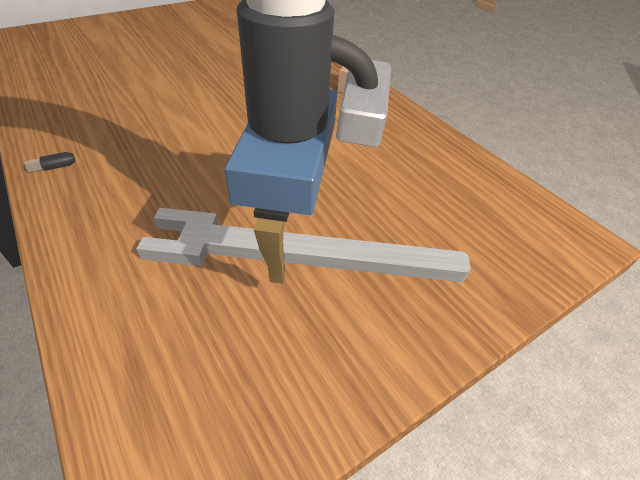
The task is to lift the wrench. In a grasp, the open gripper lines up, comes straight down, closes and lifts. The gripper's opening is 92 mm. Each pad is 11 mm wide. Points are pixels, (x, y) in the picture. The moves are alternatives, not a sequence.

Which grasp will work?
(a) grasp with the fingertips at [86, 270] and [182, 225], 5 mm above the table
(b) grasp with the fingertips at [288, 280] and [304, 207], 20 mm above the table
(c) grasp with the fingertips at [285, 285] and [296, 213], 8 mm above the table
(c)
